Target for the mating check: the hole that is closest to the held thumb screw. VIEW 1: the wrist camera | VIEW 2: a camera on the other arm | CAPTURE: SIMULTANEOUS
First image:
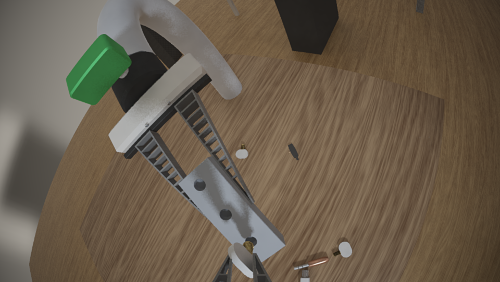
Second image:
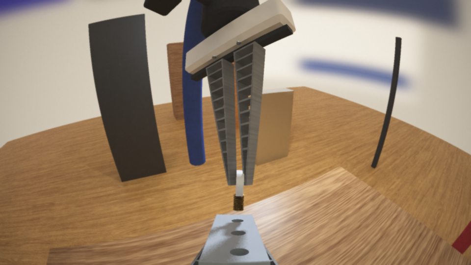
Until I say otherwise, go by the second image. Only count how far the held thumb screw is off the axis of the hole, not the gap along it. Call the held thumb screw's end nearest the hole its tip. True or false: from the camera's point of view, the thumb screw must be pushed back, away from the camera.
True
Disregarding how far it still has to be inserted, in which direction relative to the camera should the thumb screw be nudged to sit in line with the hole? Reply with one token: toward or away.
away
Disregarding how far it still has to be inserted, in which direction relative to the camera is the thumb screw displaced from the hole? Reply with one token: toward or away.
toward
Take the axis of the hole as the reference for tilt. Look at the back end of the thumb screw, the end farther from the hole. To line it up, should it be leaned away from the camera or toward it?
Away
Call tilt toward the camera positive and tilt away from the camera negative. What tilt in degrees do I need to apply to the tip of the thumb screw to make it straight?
+2°
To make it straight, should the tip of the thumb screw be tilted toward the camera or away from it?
The tip should be tilted 2° toward the camera.
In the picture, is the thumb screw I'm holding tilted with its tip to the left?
Yes
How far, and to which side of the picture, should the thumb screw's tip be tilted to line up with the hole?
3° to the right
